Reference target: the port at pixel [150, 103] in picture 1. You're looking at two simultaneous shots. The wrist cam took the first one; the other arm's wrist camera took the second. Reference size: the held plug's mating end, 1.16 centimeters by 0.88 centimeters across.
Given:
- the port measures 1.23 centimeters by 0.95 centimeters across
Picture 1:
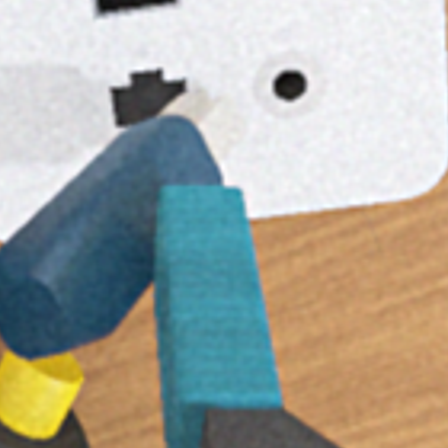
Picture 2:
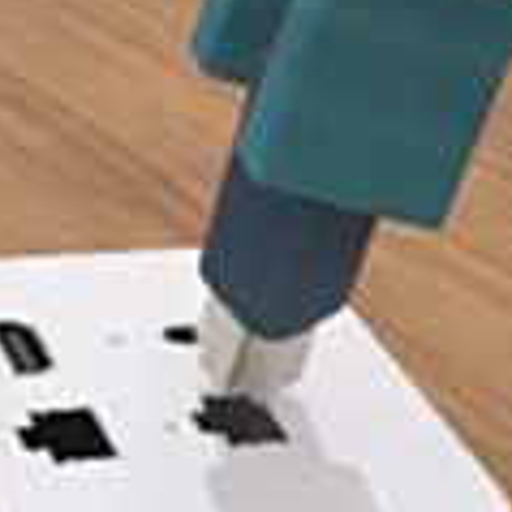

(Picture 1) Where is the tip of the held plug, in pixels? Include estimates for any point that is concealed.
(208, 121)
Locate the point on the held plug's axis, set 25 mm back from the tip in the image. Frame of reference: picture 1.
(140, 196)
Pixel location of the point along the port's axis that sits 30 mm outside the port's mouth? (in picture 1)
(164, 198)
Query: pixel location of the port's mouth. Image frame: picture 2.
(243, 419)
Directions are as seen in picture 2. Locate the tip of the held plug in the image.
(247, 358)
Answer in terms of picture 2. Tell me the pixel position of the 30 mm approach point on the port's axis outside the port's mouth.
(269, 176)
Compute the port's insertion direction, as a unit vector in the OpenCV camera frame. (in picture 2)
[-0.16, 0.93, 0.33]
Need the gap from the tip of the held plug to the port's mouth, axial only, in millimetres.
3.2 mm
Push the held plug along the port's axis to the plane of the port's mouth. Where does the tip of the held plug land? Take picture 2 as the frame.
(244, 382)
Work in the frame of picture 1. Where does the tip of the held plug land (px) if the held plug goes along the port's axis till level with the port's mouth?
(206, 113)
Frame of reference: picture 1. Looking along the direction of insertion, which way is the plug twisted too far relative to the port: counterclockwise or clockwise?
counterclockwise
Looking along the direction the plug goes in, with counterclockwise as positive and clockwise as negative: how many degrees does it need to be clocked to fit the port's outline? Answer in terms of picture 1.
-23.2°
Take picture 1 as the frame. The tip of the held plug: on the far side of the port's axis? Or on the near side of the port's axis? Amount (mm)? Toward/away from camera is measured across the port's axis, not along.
far side, 3.6 mm
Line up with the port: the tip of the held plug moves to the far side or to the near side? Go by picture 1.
near side
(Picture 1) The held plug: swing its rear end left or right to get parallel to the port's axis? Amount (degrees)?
right, 27.9°
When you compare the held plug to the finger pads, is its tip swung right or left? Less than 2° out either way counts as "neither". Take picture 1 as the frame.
right
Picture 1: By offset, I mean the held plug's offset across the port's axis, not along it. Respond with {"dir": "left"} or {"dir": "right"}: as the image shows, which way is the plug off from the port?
{"dir": "right"}
